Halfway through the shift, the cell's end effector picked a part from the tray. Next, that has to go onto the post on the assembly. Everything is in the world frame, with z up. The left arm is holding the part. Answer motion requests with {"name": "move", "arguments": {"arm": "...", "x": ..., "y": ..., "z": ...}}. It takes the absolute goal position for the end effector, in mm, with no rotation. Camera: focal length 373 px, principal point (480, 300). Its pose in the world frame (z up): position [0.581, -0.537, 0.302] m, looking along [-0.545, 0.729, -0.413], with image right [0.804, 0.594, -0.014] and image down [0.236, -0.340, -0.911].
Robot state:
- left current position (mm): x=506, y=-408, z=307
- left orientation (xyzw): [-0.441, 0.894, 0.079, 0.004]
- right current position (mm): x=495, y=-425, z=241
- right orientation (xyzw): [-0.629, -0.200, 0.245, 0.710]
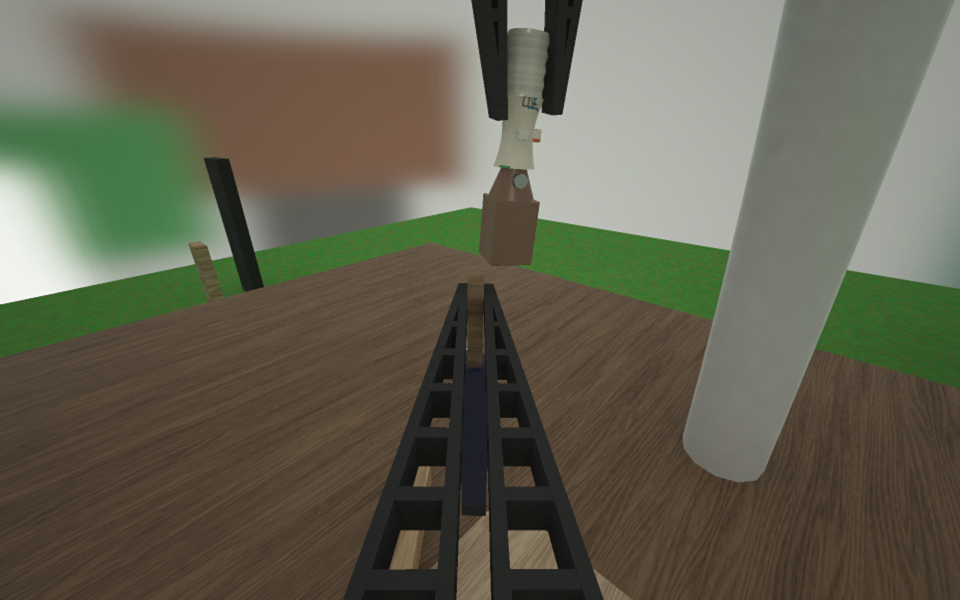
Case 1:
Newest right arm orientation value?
[-0.629, -0.200, 0.245, 0.710]

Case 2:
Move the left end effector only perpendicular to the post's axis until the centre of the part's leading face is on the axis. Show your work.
Now at x=506, y=-408, z=307
Move by x=-2, y=-17, z=-1
x: 506 - 2 = 504
y: -408 - 17 = -425
z: 307 - 1 = 306
=> {"name": "move", "arguments": {"arm": "left", "x": 504, "y": -425, "z": 306}}

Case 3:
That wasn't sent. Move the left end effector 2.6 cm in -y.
{"name": "move", "arguments": {"arm": "left", "x": 506, "y": -434, "z": 307}}
